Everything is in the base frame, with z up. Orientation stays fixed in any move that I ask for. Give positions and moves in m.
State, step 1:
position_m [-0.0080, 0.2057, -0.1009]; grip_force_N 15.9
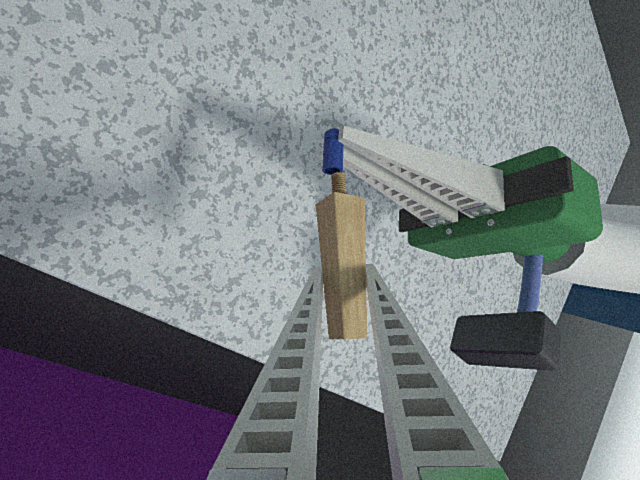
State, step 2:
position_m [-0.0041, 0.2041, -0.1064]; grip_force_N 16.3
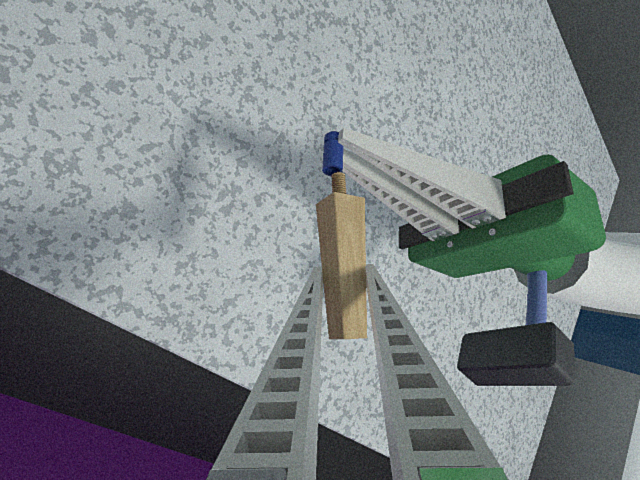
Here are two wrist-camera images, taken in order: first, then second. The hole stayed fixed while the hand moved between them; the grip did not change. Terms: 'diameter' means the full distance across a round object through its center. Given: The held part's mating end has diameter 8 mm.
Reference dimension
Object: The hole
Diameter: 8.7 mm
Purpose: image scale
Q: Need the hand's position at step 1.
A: [-0.0080, 0.2057, -0.1009]
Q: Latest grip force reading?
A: 16.3 N
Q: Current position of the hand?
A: [-0.0041, 0.2041, -0.1064]
